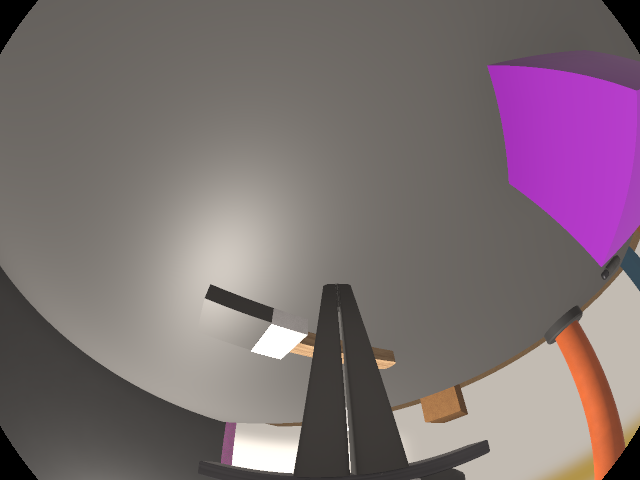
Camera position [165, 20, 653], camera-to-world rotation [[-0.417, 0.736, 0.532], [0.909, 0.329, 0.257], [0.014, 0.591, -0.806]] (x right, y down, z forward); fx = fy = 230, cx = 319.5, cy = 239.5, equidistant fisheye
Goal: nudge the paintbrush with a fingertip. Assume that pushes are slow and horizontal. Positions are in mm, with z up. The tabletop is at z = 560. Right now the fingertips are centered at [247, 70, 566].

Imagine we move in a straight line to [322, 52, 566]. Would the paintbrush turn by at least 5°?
Yes
